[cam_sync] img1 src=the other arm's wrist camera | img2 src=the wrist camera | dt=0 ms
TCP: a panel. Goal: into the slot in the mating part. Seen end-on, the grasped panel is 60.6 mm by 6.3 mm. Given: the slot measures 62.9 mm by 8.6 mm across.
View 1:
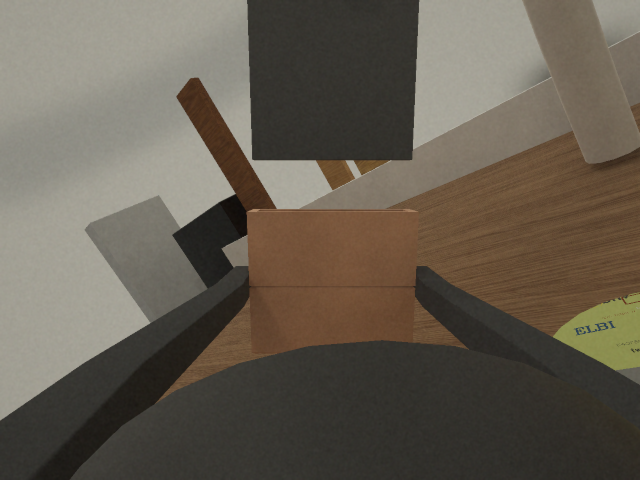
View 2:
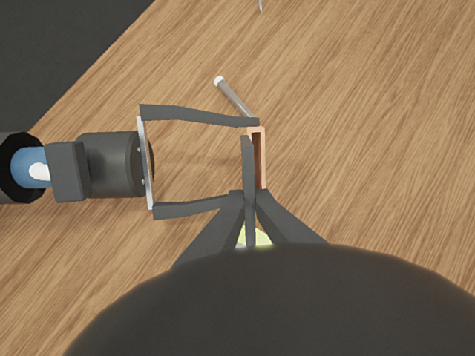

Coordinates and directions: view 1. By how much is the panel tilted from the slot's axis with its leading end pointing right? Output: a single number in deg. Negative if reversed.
0

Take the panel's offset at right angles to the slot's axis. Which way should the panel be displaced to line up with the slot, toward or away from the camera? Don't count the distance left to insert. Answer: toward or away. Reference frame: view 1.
away

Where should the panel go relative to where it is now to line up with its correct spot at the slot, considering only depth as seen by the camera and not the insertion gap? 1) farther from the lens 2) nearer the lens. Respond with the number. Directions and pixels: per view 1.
1

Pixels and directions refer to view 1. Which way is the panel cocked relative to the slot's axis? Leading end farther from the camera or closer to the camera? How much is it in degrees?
0°
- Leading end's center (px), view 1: [332, 160]
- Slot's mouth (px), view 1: [332, 210]
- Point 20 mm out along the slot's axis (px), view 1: [332, 162]
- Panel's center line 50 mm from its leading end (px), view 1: [332, 19]
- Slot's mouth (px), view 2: [256, 166]
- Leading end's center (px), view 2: [245, 170]
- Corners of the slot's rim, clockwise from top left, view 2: [251, 132], [260, 131], [262, 198], [253, 198]
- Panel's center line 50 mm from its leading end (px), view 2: [247, 186]
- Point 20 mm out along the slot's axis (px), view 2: [258, 170]
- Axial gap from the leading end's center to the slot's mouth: 20 mm
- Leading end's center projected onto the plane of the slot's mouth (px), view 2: [244, 166]
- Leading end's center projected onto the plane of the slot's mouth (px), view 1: [331, 212]
